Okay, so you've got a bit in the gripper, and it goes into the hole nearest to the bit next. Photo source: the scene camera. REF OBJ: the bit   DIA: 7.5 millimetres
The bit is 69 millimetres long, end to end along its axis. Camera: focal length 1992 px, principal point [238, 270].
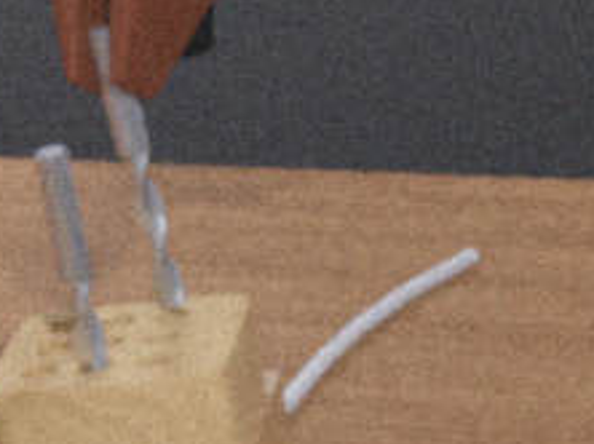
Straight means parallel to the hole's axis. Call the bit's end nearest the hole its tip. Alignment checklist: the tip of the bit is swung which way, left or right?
right
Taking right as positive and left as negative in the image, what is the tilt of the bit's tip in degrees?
3°
